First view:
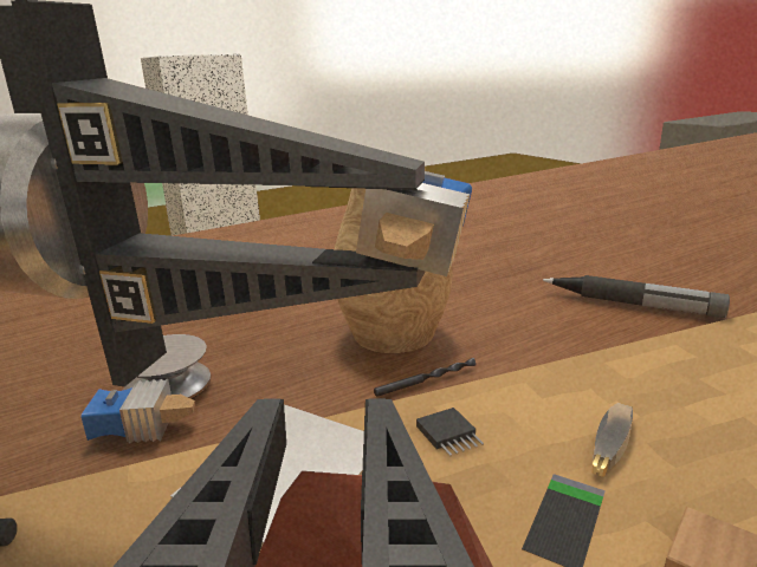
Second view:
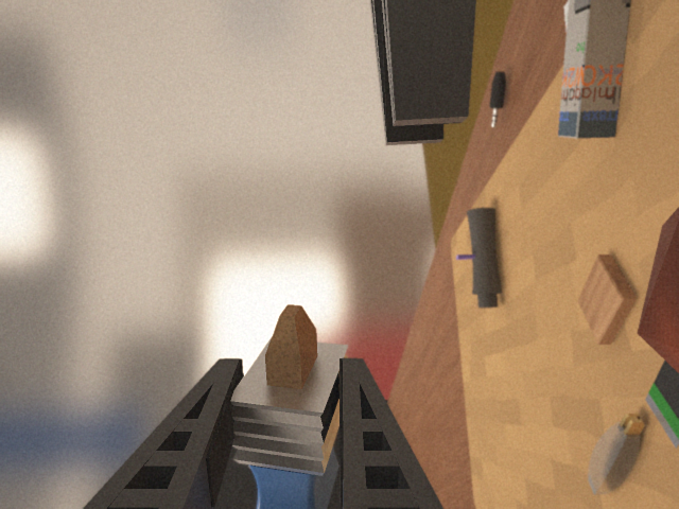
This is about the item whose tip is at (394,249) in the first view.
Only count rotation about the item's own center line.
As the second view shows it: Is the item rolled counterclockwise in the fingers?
no
